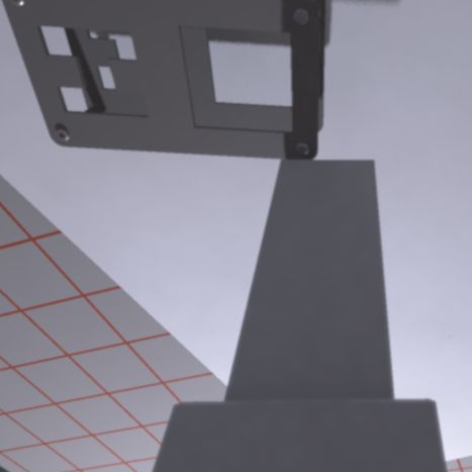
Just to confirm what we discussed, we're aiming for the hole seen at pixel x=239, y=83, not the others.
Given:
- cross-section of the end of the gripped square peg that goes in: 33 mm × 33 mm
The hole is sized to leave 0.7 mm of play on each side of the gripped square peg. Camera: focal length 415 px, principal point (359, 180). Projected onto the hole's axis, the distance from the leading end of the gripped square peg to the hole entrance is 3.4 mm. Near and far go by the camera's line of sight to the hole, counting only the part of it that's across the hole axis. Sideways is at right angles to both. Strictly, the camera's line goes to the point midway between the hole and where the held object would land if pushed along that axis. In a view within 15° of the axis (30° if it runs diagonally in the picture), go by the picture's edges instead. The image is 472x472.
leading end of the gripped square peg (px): (329, 196)
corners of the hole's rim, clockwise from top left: (178, 25), (289, 32), (292, 133), (194, 127)
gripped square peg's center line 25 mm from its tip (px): (326, 244)
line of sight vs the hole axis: 24.0°
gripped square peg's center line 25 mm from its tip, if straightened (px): (324, 238)
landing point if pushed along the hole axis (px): (329, 191)

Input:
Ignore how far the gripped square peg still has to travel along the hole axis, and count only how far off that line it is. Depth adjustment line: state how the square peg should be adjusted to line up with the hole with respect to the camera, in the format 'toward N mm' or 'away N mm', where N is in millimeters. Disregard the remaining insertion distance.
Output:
toward 28.5 mm

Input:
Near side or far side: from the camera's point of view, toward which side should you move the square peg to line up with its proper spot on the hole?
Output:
Near side

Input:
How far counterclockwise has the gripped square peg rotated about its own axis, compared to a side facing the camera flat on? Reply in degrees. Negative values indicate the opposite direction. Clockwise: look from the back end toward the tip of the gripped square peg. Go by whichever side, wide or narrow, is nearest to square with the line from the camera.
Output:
+4.6

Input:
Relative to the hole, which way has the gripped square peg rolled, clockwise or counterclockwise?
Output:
counterclockwise

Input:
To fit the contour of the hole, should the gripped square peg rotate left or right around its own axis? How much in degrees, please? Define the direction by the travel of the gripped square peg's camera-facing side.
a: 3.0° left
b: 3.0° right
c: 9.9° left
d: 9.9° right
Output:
b

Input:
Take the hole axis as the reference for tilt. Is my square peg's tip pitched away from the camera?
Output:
No.

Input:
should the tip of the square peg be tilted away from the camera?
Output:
yes

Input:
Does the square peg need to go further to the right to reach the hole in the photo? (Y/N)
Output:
N

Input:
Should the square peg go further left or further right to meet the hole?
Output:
left
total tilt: 5.9°
